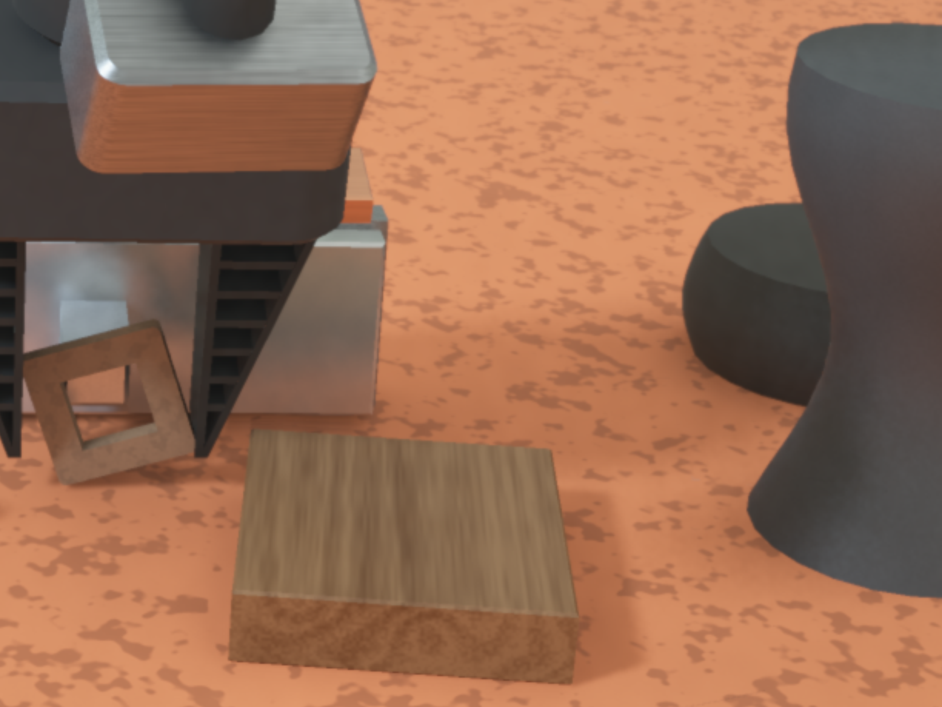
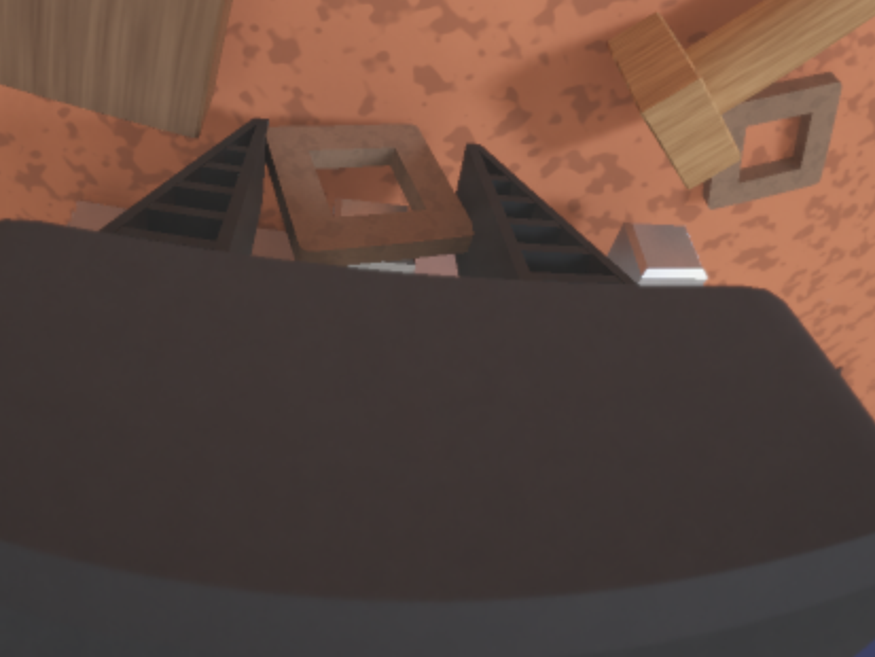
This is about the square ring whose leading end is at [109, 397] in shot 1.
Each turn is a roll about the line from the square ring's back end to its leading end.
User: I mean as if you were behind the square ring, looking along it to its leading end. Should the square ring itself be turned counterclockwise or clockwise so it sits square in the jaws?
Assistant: clockwise
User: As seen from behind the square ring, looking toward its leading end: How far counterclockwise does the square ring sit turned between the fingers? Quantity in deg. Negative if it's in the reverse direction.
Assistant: 18
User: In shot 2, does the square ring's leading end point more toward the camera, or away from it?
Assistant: away
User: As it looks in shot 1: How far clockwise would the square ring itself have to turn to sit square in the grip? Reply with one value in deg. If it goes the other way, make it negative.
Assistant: 18
